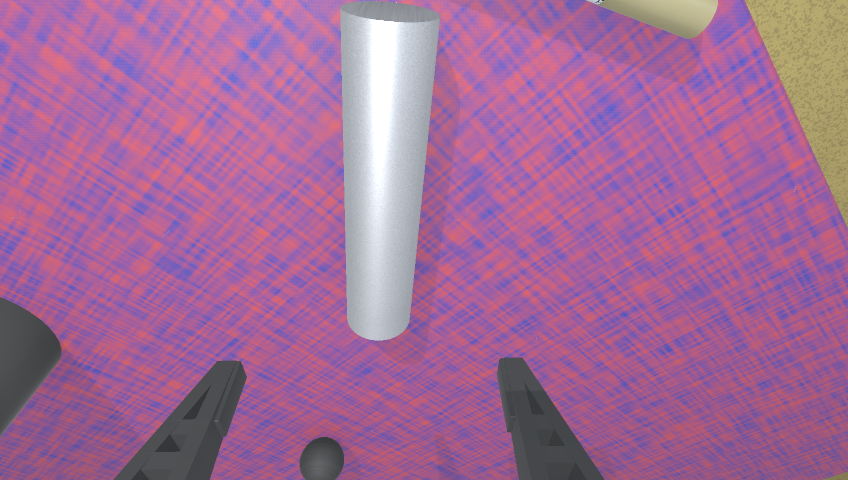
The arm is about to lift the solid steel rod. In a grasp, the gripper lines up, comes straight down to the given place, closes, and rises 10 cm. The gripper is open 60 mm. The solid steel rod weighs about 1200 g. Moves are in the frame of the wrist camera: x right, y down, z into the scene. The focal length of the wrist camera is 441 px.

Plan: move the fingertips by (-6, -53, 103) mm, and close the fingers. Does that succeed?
Yes.

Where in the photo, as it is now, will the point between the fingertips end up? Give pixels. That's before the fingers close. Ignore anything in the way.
(385, 192)

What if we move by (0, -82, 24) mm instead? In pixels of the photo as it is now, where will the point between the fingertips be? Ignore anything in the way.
(381, 62)

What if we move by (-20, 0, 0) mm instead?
(287, 367)

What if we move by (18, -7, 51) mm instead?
(440, 305)

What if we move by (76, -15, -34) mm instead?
(819, 337)

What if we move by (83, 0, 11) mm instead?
(693, 355)

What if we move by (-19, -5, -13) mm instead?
(274, 359)

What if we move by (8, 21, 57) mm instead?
(413, 380)
